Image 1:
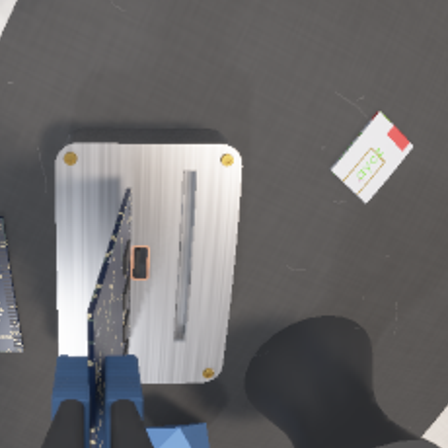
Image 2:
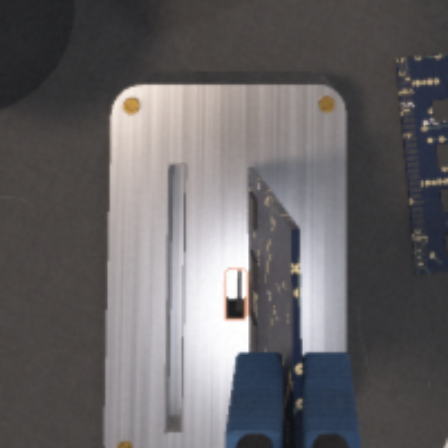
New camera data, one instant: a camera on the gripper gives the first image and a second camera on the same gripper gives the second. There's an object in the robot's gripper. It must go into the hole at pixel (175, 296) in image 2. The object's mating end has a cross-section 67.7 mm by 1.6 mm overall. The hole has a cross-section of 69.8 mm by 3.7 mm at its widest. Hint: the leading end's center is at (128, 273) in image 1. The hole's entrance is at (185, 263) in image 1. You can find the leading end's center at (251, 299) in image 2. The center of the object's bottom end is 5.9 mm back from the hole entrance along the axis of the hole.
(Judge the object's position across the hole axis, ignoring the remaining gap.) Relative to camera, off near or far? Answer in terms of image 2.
Near

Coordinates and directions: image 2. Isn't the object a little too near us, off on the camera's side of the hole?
Yes

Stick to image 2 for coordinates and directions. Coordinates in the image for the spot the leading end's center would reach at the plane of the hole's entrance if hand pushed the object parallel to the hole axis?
(251, 289)

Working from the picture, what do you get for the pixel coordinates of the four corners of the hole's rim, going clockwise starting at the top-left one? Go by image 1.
(184, 172), (195, 172), (184, 340), (174, 341)

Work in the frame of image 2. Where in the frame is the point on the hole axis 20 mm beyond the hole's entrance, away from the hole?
(166, 335)

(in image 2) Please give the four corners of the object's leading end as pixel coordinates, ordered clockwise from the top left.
(247, 171), (253, 171), (254, 436), (248, 436)

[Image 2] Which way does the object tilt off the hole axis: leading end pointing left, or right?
left

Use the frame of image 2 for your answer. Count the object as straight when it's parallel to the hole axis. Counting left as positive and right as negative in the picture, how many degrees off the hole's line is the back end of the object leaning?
-6°

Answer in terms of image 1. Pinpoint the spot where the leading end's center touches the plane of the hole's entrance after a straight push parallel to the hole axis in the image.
(128, 265)

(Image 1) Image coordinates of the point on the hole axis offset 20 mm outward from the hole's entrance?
(190, 289)

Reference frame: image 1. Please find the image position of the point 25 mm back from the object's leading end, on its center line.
(118, 315)

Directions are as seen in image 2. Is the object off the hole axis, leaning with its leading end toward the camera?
no

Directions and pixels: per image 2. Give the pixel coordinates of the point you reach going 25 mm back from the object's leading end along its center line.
(263, 338)
